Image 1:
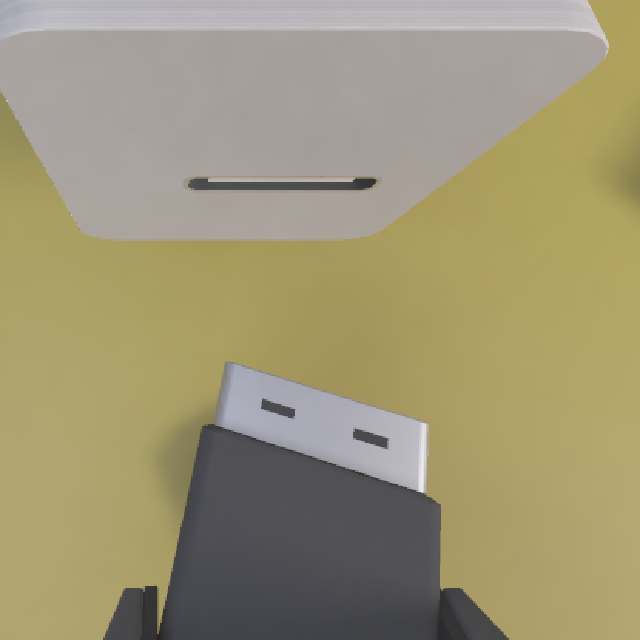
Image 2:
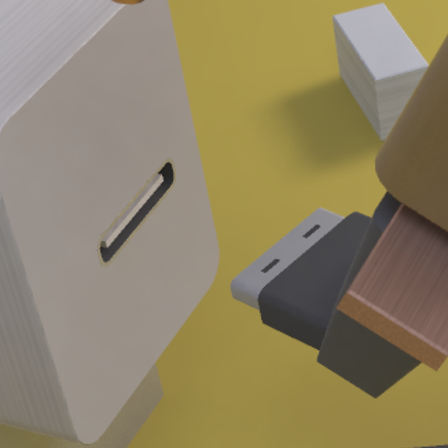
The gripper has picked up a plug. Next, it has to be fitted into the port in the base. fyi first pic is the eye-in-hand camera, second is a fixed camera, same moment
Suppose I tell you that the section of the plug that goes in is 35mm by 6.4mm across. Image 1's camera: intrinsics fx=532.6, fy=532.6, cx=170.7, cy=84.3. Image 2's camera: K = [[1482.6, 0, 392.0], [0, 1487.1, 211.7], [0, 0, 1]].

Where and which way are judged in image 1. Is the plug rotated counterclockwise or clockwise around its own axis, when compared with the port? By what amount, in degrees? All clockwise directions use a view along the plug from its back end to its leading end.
0°
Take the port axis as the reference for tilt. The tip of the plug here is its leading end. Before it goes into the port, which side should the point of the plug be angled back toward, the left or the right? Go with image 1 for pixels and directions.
It should be angled back toward the left.
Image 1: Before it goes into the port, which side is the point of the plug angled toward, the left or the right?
It's angled toward the right.
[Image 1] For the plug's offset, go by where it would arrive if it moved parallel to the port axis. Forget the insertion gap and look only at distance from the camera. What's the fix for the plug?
Move it toward the camera.
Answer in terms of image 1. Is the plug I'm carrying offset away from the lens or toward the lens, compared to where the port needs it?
It's offset away from the lens.
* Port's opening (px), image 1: (281, 183)
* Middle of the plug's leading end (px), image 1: (322, 391)
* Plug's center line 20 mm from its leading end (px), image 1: (305, 532)
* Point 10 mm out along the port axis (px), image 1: (287, 236)
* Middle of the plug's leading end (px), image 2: (278, 251)
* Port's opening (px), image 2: (138, 210)
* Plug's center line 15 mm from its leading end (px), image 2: (325, 272)
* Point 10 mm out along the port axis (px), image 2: (173, 217)
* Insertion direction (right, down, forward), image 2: [-0.92, -0.16, 0.35]
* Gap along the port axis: 35 mm
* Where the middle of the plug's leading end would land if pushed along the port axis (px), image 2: (156, 228)
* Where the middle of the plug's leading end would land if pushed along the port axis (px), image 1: (299, 199)
